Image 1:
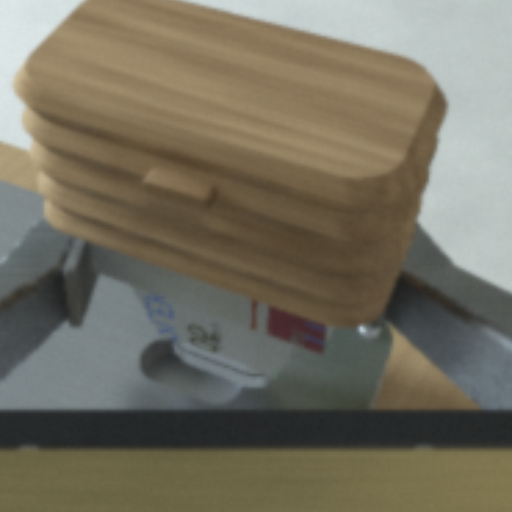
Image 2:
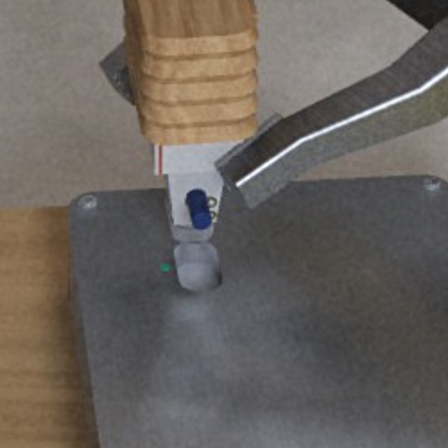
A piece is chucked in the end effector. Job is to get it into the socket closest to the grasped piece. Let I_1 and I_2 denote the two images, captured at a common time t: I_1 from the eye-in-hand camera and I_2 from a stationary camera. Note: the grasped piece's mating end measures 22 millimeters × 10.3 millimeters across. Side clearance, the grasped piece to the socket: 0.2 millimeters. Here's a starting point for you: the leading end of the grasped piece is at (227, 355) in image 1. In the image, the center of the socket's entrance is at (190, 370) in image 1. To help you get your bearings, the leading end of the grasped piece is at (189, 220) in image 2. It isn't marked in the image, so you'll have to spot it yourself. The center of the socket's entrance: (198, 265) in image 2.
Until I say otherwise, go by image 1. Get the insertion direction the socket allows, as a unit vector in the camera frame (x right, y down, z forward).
[0.01, 0.63, 0.77]
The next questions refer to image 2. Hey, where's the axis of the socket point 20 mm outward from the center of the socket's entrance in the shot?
(199, 197)
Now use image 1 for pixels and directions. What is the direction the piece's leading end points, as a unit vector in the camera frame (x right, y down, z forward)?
[0.00, 0.65, 0.76]
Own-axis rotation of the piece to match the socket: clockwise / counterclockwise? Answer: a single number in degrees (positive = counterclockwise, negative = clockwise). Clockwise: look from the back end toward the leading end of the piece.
0
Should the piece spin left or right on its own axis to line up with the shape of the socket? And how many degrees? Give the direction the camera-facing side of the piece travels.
0 deg
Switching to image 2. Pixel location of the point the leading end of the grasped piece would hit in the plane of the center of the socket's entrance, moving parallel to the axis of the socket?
(188, 248)
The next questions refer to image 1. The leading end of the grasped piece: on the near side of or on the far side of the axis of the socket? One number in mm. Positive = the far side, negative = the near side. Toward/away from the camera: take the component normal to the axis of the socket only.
-2
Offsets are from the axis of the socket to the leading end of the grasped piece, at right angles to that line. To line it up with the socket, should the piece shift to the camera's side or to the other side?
the other side
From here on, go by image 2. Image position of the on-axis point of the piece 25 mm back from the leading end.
(188, 134)
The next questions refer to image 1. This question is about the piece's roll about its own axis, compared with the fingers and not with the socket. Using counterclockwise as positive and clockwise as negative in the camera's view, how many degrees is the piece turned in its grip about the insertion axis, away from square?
-24°
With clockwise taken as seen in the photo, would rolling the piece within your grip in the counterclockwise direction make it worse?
No
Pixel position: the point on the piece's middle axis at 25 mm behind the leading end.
(227, 274)
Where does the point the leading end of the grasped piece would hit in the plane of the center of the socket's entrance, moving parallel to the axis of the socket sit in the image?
(227, 378)
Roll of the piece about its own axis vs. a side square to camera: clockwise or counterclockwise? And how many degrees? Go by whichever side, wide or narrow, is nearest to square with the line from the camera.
24 deg clockwise
